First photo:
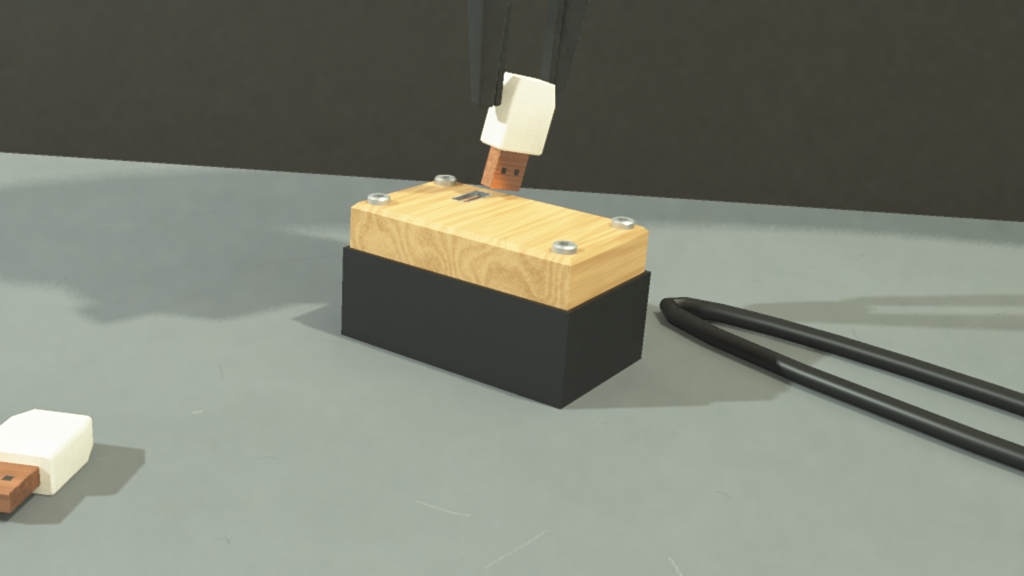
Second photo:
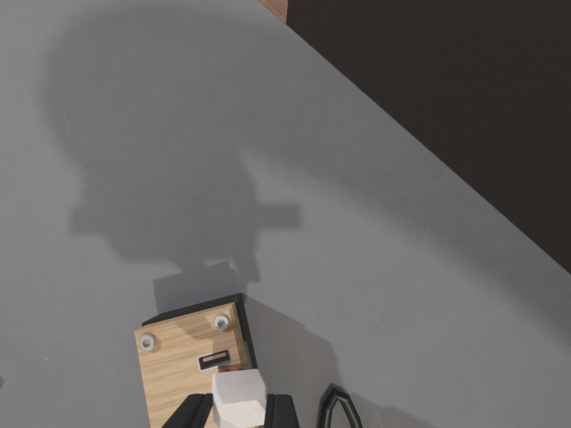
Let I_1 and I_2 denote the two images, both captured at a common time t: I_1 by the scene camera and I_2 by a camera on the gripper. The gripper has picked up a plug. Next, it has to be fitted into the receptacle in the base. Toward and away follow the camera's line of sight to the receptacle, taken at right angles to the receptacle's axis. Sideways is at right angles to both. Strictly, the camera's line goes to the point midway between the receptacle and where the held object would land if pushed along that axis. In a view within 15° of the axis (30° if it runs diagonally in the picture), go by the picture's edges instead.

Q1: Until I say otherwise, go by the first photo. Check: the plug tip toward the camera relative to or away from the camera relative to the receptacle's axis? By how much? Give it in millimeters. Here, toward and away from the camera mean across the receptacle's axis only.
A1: 2.8 mm away
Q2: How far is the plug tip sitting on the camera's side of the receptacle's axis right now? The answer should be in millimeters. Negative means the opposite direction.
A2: -2.8
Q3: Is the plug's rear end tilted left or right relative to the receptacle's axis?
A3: Right
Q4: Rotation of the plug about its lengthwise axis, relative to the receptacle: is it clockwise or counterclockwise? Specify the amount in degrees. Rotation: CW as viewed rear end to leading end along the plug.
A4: 14° clockwise
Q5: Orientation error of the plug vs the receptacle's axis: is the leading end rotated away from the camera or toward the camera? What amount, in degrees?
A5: 5° toward
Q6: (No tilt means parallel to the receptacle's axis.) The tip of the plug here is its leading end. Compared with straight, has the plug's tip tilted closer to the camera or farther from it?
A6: Closer to the camera.
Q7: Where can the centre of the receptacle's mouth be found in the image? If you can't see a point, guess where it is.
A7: (471, 196)
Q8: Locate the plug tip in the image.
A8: (499, 187)
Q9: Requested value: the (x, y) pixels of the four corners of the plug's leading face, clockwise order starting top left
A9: (480, 183), (509, 187), (519, 191), (490, 188)
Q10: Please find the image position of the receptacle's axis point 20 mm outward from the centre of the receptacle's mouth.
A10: (475, 128)
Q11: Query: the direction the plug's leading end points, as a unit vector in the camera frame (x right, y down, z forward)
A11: [-0.27, 0.93, 0.24]
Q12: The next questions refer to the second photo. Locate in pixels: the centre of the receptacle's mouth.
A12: (214, 359)
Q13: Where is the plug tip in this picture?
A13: (232, 369)
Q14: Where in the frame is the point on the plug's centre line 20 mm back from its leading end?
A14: (238, 394)
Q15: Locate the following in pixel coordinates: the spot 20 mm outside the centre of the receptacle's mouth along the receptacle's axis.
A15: (205, 378)
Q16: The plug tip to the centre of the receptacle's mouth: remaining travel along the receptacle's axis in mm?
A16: 2.4 mm
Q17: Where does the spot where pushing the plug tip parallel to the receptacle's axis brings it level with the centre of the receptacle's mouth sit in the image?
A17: (233, 367)
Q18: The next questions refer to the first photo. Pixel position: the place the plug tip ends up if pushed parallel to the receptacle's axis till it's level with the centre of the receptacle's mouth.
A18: (499, 195)
